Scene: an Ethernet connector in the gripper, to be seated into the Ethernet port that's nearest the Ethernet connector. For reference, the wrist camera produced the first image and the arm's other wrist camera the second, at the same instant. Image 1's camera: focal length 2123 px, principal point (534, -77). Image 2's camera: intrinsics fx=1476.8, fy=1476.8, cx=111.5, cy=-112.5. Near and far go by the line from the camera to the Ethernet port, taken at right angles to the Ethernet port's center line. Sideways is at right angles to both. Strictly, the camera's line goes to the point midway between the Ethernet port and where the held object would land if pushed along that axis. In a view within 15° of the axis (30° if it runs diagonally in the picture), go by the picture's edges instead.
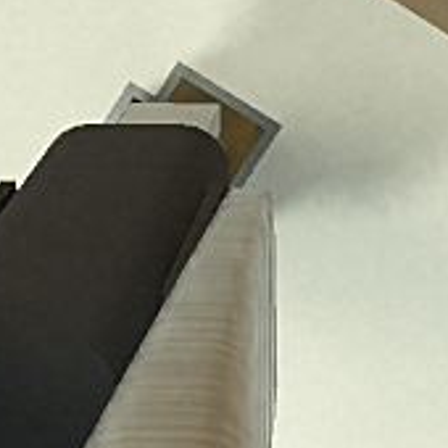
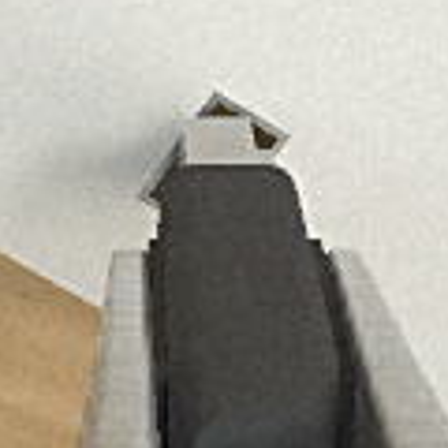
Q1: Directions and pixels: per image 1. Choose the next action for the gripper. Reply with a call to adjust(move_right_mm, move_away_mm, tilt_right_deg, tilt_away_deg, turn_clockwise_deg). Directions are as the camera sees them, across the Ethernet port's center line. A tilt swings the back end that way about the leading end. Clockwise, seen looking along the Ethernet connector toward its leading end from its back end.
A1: adjust(0.0, -0.3, 0, 0, 33)
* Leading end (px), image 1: (177, 177)
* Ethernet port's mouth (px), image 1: (181, 169)
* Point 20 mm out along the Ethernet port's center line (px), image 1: (131, 265)
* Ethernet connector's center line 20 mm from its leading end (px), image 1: (127, 275)
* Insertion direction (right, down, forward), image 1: [0.00, -0.20, 0.98]
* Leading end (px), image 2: (214, 170)
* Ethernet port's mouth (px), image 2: (213, 167)
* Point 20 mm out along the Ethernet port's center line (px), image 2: (228, 277)
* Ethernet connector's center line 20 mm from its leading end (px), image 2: (230, 281)
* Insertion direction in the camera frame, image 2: [0.00, -0.30, 0.95]
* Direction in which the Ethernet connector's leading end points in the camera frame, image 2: [0.00, -0.30, 0.95]
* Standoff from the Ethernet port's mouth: 1.1 mm
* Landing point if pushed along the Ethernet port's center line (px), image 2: (213, 164)
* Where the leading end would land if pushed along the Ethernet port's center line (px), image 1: (180, 172)
